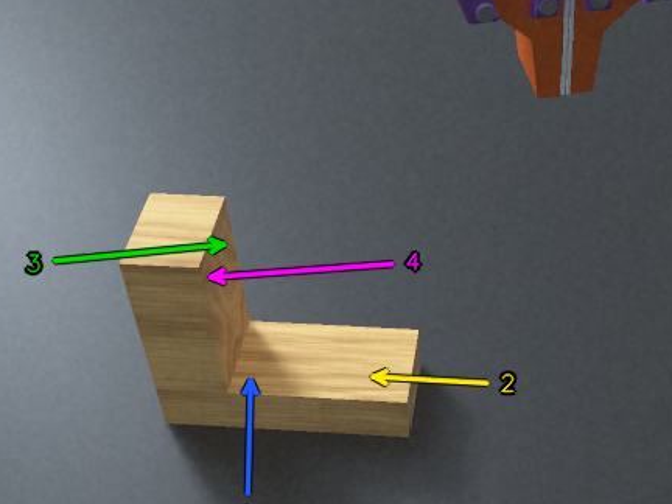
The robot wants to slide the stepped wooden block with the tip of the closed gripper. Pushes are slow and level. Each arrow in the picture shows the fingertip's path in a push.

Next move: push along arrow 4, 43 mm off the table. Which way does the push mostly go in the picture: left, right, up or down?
left

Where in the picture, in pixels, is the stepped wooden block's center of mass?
(245, 338)

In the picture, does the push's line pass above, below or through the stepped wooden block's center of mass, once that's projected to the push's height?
Above it

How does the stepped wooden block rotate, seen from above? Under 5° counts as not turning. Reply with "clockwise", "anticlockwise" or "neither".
anticlockwise
